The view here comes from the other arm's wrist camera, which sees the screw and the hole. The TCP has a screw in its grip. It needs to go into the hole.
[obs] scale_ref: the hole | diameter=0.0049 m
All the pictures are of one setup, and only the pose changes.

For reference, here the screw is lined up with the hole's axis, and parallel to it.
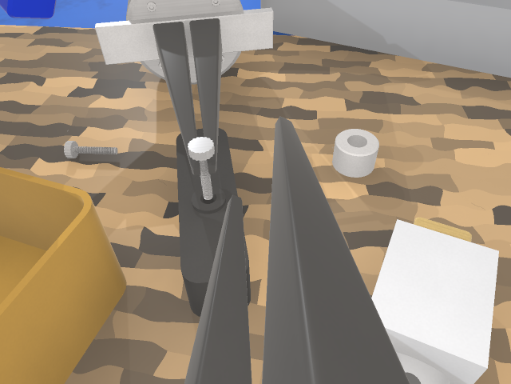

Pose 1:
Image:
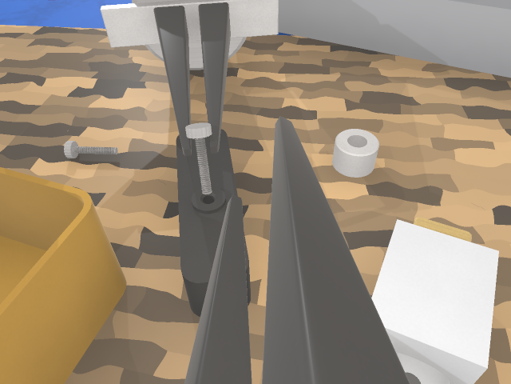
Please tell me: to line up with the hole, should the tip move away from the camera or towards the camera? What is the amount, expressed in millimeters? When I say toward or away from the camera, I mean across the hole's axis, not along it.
1.9 mm away
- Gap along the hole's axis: 5.1 mm

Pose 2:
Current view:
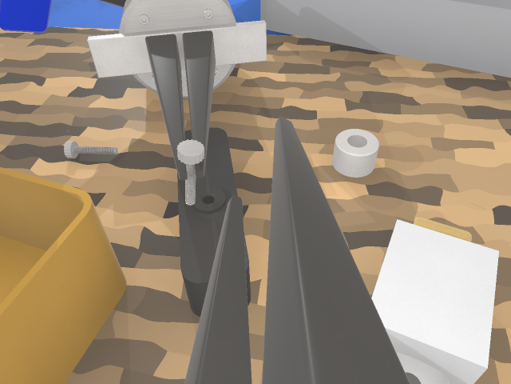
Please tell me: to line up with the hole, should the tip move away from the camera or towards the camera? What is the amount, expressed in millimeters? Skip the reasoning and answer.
4.3 mm away
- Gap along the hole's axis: 3.9 mm

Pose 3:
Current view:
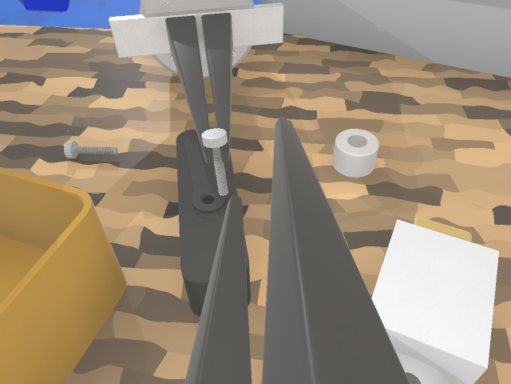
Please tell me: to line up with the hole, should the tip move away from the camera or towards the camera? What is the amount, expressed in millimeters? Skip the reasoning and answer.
1.2 mm towards
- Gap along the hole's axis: 0.5 mm

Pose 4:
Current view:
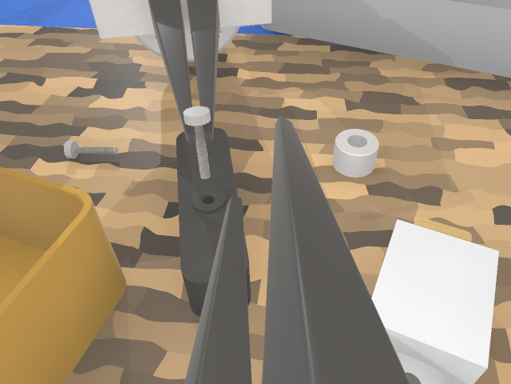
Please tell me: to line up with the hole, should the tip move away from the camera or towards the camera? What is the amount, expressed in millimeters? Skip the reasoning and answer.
0.4 mm towards
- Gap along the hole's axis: 11.8 mm

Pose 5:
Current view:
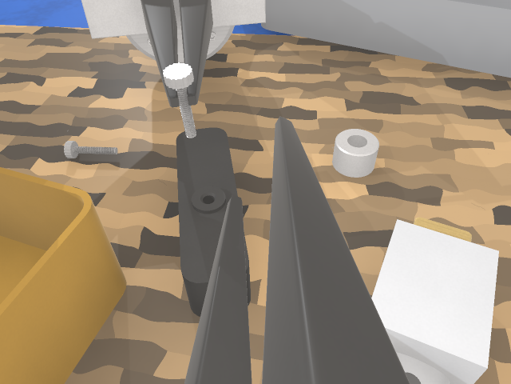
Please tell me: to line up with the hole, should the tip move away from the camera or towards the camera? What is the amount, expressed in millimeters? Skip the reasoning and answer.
5.7 mm towards
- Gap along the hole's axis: 28.8 mm

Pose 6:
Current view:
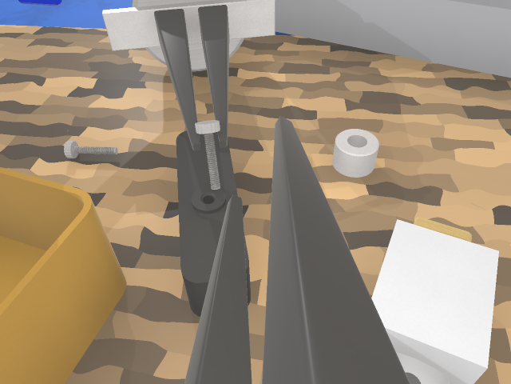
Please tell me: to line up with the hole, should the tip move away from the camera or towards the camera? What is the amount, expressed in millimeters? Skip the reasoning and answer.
2.3 mm towards
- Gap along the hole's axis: 2.8 mm

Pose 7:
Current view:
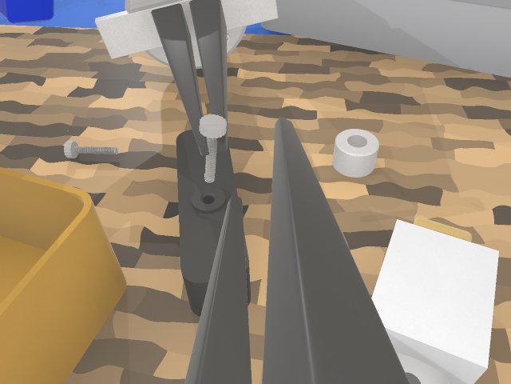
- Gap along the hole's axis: 10.4 mm
